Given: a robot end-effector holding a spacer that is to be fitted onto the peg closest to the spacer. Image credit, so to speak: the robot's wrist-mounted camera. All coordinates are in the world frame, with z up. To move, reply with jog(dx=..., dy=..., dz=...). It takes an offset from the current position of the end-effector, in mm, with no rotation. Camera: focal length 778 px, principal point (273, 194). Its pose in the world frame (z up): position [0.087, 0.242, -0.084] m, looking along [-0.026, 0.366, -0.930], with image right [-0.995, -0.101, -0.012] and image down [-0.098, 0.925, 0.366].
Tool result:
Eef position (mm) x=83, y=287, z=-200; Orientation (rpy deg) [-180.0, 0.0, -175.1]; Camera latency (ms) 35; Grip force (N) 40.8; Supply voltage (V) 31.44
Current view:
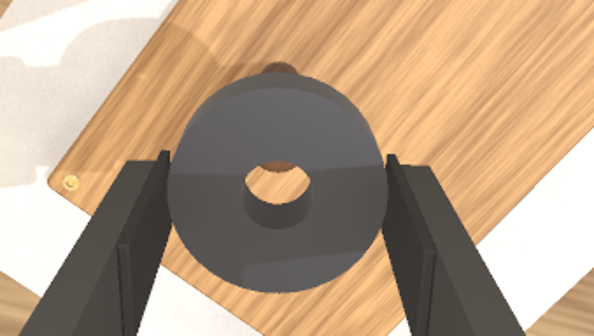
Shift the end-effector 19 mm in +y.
jog(dx=0, dy=19, dz=0)
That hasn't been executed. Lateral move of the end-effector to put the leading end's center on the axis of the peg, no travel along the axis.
jog(dx=0, dy=0, dz=0)
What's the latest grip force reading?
40.8 N
